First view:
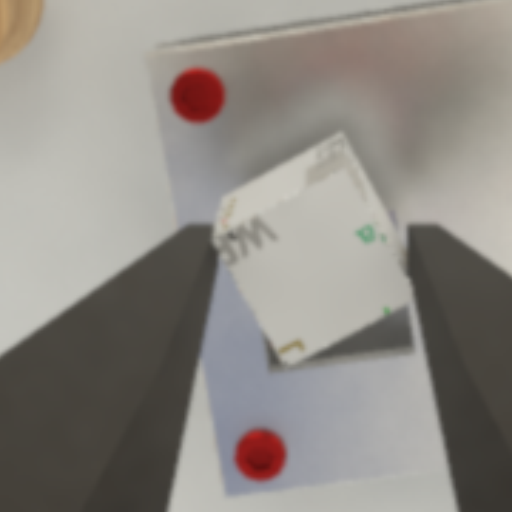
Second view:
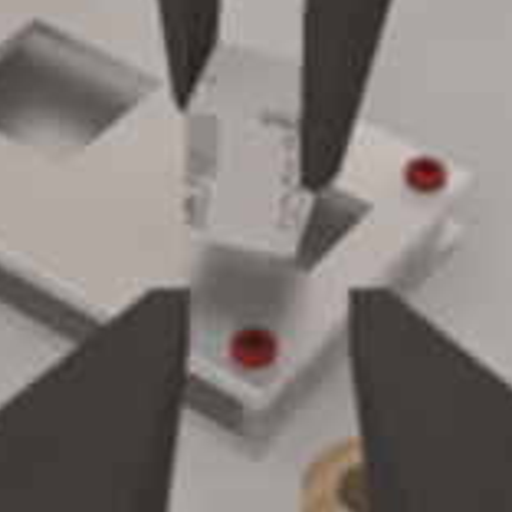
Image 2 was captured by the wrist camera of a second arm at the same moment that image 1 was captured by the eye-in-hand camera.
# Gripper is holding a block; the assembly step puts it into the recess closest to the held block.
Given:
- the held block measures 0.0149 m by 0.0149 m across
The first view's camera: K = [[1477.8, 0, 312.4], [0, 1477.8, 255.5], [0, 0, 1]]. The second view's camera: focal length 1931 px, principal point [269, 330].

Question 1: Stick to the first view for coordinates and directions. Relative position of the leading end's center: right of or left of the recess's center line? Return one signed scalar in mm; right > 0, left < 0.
-1.6

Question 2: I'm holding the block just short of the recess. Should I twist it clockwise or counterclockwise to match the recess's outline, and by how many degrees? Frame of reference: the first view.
Clockwise, 20 degrees.

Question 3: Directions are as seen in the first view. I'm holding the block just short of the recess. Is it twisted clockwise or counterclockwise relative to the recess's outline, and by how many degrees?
Counterclockwise, 20 degrees.

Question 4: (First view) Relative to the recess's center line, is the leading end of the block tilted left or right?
left

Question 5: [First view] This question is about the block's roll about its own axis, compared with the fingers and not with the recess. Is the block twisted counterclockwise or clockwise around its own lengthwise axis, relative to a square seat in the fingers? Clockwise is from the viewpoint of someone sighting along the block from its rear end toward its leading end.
counterclockwise

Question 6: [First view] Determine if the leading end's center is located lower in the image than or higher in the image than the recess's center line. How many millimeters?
10.0 mm higher

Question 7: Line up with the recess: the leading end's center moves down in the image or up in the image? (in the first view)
down

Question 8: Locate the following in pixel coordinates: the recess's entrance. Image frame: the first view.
[330, 293]

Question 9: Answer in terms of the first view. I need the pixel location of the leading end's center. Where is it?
[314, 222]

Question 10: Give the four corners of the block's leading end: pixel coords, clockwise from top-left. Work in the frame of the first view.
[222, 197], [341, 131], [406, 248], [289, 311]

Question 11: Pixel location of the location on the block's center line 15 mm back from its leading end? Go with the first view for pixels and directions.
[315, 254]

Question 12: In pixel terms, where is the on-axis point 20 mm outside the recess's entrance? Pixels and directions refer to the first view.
[325, 344]

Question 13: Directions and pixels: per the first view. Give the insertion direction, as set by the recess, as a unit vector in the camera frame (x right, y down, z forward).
[0.04, -0.24, 0.97]

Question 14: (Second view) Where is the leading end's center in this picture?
[251, 211]

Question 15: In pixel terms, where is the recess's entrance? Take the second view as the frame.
[288, 212]

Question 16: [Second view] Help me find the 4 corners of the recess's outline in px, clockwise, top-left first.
[200, 218], [271, 154], [374, 206], [306, 274]

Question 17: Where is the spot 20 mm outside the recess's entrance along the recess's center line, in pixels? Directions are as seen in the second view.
[301, 99]

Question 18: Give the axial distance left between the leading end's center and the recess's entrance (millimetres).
7.4

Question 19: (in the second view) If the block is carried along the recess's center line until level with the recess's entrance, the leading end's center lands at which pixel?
[247, 251]

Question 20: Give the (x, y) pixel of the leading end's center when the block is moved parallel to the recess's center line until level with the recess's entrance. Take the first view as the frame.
[317, 209]

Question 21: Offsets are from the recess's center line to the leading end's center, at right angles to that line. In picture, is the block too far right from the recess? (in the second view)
No

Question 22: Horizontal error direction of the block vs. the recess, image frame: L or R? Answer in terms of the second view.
L
